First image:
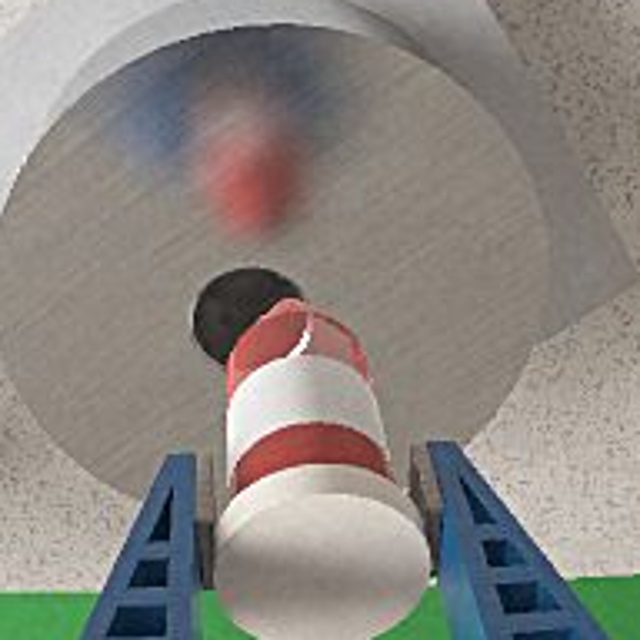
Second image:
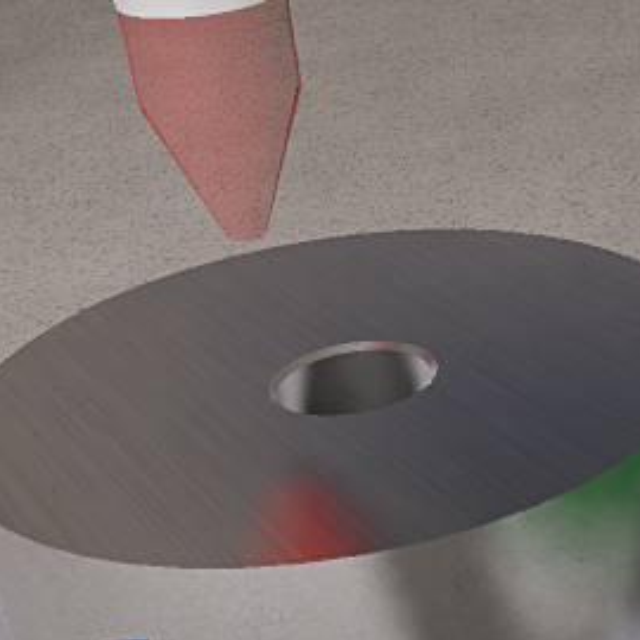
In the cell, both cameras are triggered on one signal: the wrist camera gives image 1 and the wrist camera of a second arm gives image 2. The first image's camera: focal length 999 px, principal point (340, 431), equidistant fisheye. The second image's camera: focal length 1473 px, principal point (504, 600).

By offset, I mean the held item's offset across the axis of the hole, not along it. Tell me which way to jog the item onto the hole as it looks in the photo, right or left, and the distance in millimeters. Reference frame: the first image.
Left, 8.9 millimeters
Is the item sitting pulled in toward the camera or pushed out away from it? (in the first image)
Pulled in toward the camera, 13.9 mm.
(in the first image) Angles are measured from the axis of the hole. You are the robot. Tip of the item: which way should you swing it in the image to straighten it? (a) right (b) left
b
